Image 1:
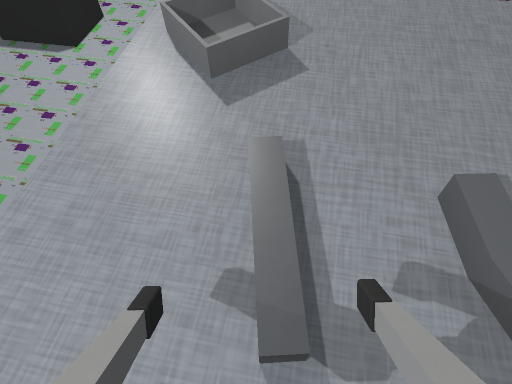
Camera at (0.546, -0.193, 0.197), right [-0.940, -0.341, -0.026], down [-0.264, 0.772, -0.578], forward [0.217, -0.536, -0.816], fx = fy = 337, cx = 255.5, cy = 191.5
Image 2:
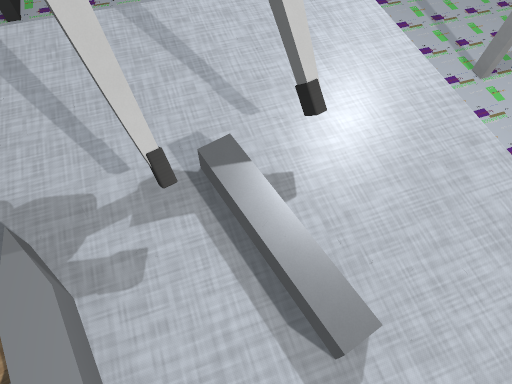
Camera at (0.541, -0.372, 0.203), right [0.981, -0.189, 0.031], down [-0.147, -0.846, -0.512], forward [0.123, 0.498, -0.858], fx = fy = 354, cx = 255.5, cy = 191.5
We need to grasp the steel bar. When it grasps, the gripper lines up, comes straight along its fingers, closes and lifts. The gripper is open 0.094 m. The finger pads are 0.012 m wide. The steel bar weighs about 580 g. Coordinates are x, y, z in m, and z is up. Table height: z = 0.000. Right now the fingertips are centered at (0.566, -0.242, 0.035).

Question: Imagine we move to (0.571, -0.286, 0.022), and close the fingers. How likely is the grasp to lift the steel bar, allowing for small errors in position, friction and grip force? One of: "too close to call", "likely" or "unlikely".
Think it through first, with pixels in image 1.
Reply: Open fingertips: (197, 234) and (357, 229)
Their height above the table: 0.022 m
Way in: clear.
The fingers overlap it by 0.005 m from their tips.
Width at the pads: 0.024 m
Once gripped, the pads press on it head-on.
Weight: about 580 g
Center of mass: (272, 231)
The pads can hold that.
Answer: likely

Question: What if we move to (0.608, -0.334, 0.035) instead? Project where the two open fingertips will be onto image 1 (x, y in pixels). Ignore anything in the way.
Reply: (175, 146) and (317, 141)

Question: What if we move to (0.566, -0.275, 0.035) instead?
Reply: (192, 243) and (367, 237)
